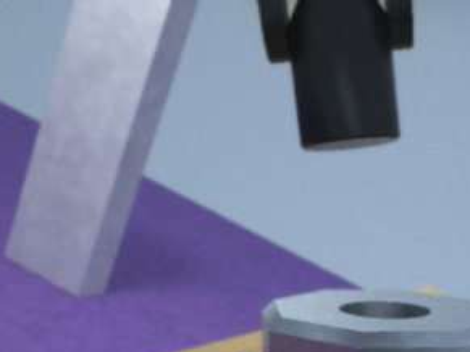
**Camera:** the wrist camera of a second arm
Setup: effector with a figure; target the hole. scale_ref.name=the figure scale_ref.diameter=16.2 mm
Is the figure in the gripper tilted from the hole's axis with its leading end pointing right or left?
Right

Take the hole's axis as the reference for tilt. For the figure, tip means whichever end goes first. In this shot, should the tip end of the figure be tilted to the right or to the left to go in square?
It should be tilted to the left.

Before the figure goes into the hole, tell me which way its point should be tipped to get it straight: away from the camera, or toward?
Away

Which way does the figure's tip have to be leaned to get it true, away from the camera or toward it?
Away

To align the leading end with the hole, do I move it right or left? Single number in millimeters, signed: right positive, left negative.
6.7

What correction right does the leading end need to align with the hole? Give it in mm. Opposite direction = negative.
6.7

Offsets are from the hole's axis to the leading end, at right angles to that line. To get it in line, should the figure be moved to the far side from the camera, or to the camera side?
To the far side from the camera, 5.8 mm.

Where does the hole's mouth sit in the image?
(385, 309)

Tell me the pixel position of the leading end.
(351, 144)

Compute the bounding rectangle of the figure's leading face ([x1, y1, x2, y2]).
[304, 137, 397, 151]

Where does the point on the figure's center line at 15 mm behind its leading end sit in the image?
(340, 45)

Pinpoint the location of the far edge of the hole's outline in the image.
(384, 301)

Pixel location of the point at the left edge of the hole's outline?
(338, 307)

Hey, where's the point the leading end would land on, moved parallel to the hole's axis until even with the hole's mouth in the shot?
(346, 314)

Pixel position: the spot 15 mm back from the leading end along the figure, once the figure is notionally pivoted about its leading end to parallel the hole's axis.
(353, 43)
